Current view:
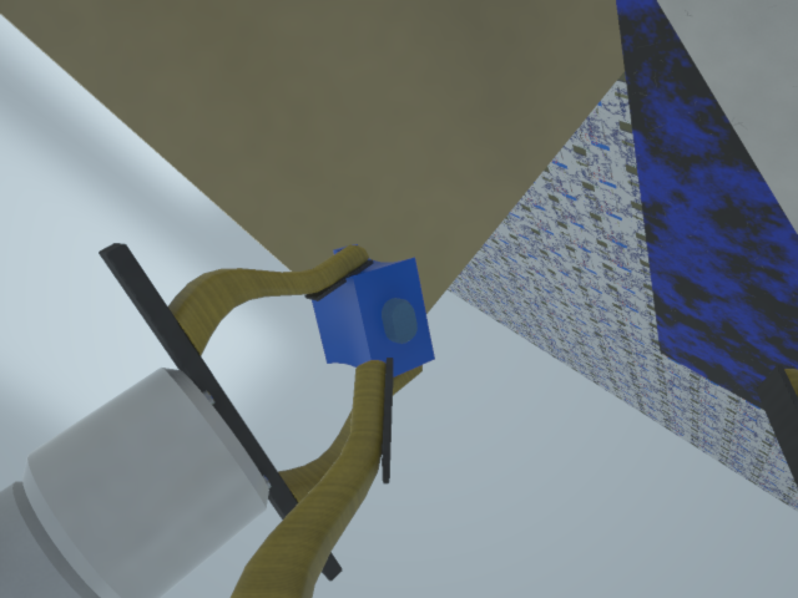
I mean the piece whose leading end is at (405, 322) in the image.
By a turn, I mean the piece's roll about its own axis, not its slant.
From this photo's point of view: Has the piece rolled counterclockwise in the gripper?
No
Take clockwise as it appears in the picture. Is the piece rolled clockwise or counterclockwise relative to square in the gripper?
Clockwise
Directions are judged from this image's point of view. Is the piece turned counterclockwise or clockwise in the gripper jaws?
Clockwise
